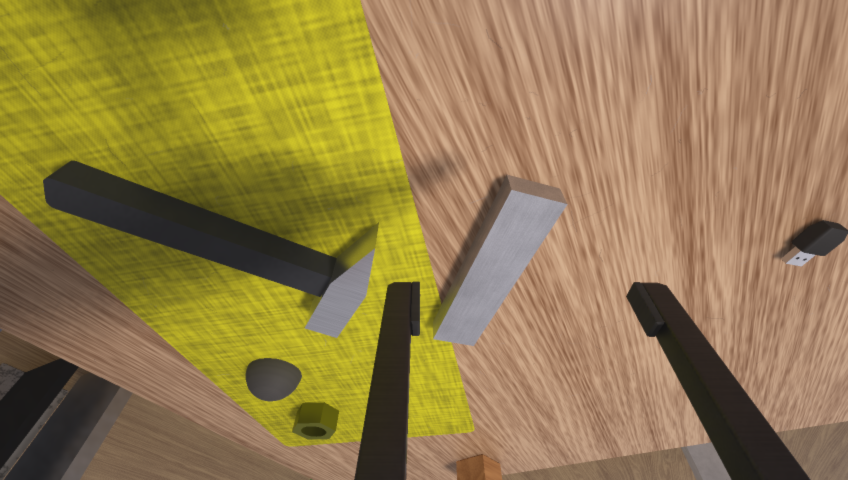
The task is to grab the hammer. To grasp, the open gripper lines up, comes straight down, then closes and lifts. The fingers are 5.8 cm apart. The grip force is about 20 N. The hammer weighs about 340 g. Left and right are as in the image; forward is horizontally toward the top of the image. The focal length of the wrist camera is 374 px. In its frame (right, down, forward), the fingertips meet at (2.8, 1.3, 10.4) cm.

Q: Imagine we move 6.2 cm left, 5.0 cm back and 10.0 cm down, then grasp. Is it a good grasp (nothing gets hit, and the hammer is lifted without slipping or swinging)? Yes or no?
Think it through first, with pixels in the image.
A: Open fingertips: (313, 213) and (415, 213)
Their height above the table: 0.6 cm
Way in: clear.
Between the pads: nothing. They close 0.8 cm to the side of it.
Answer: No

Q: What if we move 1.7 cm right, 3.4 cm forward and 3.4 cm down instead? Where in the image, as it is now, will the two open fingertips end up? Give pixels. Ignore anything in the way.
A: (479, 120) and (681, 120)

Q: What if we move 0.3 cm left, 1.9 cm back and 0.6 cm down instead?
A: (411, 314) and (591, 314)

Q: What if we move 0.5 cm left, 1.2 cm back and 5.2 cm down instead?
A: (410, 210) and (553, 210)

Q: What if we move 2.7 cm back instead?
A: (420, 343) and (599, 343)
